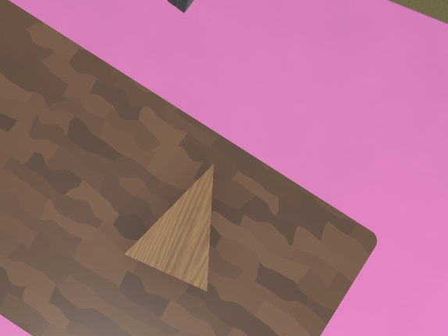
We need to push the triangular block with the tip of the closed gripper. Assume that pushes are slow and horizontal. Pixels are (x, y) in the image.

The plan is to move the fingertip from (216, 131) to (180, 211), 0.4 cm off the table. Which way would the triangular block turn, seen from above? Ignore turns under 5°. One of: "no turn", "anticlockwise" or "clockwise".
clockwise
